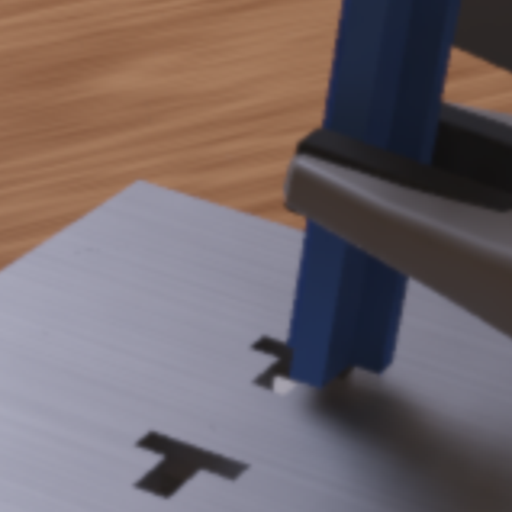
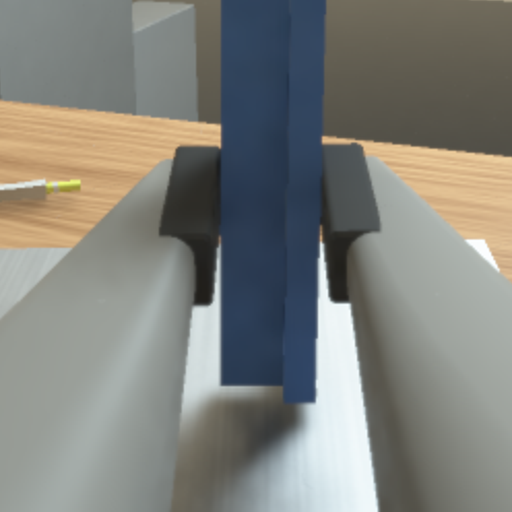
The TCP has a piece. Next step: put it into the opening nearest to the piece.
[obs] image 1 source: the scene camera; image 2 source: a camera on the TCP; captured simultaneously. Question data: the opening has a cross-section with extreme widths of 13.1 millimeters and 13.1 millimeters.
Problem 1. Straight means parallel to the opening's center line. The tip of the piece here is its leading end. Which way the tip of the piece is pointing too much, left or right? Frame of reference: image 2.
It points too much to the left.
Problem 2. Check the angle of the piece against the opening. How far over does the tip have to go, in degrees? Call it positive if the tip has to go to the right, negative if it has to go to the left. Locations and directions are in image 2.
+2°
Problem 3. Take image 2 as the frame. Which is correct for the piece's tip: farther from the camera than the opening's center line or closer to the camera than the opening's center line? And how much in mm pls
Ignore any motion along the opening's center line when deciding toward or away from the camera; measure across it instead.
5 mm closer
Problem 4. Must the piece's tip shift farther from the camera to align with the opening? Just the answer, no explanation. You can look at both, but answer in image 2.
yes
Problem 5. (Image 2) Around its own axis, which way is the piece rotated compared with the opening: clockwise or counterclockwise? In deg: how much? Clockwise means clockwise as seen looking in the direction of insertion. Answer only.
0 degrees
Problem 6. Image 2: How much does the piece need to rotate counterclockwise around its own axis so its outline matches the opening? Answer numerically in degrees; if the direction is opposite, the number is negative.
0
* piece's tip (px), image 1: (325, 366)
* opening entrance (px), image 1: (288, 369)
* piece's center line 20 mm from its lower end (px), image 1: (351, 214)
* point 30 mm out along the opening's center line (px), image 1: (327, 143)
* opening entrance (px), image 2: (268, 371)
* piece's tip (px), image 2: (267, 377)
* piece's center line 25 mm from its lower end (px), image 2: (269, 205)
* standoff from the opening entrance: 2 mm
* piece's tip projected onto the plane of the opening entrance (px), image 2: (267, 391)
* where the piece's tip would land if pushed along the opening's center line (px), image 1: (323, 381)
